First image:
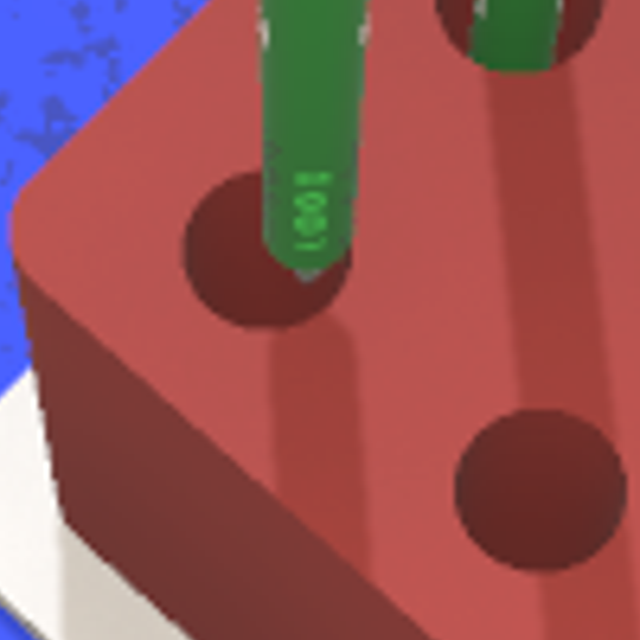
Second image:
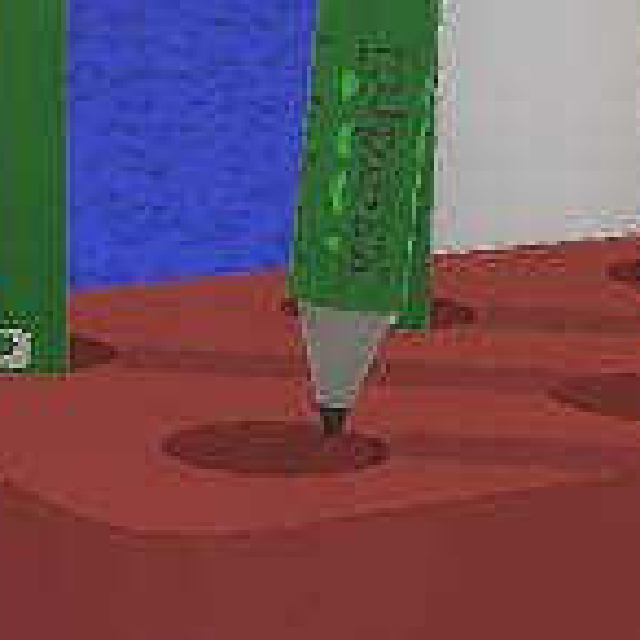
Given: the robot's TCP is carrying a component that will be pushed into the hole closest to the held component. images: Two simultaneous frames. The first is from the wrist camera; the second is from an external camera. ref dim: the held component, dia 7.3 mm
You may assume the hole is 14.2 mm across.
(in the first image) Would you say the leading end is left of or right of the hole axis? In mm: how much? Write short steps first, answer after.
Leading end at [307, 280], hole at [267, 249]
Gap along the axis ≈ 0.2 mm
Pushed straight in, it lands at [307, 281]
Its miss has a component of 40.0 px right
Scale that way ≈ 12.05 px/mm
Offset = 40.0 / 12.05 = 3.3 mm
Answer: Right, 3.3 mm
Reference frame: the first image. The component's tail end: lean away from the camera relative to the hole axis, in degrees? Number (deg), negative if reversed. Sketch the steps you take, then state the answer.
If it were straight, the component would be seen about 31° from end-on
It's seen about 26° from end-on
Its tail end leans 31 - 26 = 5° towards the camera, so its leading end points away from the camera
Answer: -5
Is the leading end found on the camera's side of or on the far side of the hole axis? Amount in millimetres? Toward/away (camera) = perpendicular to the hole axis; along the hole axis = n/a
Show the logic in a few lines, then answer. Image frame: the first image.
The first image: leading end at [307, 280], hole at [267, 249]
The second image: leading end at [330, 437], hole at [275, 448]
Let g be the gap along the axis, d the offset away from the first image's camera, and s the offset to the right in the first image
s ≈ 3.3 mm
In the first image it looks -2.3 mm out along the axis: 0.53 g + 0.85 d - 0.01 s = -2.3
In the second image it looks 0.8 mm out along the axis: 0.97 g + 0.05 d + 0.23 s = 0.8
Solving: g = 0.2 mm, d = -2.8 mm
Answer: Camera's side, 2.8 mm
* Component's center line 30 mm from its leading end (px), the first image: [312, 70]
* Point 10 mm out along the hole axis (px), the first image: [267, 175]
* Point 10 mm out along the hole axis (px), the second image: [279, 287]
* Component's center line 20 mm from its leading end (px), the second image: [366, 117]
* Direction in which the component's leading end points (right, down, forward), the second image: [-0.14, 0.93, 0.35]
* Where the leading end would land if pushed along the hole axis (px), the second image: [330, 439]
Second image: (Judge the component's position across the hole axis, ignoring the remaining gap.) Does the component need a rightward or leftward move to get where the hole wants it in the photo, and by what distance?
Leftward, 3.4 mm
